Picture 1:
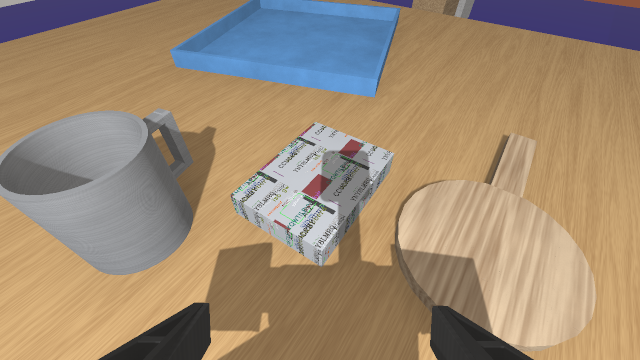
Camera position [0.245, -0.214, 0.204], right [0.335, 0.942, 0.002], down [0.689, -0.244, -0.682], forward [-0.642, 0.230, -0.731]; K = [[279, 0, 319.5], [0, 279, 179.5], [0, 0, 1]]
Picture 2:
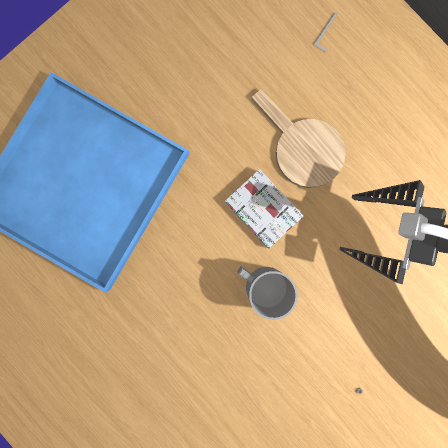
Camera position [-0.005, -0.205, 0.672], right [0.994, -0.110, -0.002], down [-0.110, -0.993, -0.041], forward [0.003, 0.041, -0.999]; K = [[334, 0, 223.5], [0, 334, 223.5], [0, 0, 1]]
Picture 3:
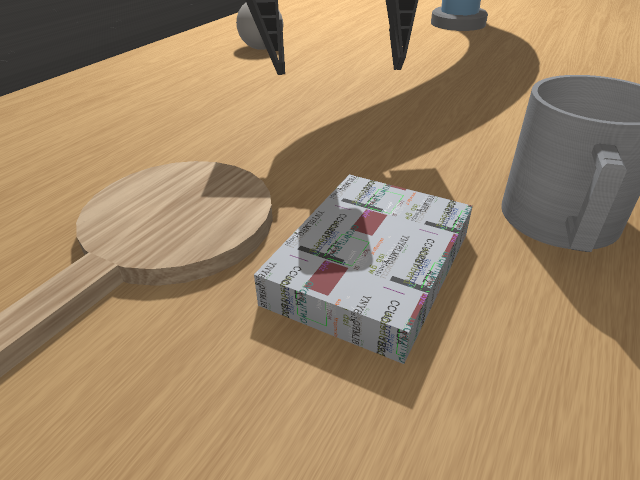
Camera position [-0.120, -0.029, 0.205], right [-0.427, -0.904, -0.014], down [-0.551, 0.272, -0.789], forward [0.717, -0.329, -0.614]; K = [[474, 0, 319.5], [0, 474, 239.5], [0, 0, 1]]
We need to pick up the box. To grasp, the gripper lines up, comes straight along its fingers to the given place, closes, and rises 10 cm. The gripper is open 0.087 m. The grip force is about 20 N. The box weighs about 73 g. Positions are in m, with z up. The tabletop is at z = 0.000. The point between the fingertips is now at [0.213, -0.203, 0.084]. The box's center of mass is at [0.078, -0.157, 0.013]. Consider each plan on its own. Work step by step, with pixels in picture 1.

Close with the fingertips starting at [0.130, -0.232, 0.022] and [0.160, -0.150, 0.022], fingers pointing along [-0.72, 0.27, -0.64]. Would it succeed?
Open fingertips: [243, 247] and [363, 248]
Their height above the table: 0.022 m
Way in: clear.
The fingers overlap it by 0.005 m from their tips.
They meet a corner or a slope.
That's too steep for friction to hold.
Answer: No.

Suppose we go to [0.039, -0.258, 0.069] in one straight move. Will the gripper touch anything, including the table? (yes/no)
Path of the gripper's tip: [320, 324] to [179, 130]
Height above the table: 0.084 m to 0.069 m
After 0.105 m, a finger hits the mug at [119, 169].
Answer: yes

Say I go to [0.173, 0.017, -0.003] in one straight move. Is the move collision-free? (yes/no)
Path of the gripper's tip: [320, 324] to [536, 219]
Height above the table: 0.084 m to -0.003 m
After 0.177 m, a finger hits the paddle at [446, 243].
Answer: no

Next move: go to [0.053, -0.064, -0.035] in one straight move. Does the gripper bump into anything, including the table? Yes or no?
Path of the gripper's tip: [320, 324] to [384, 175]
Height above the table: 0.084 m to -0.035 m
After 0.108 m, a finger hits the box at [304, 229].
Answer: Yes
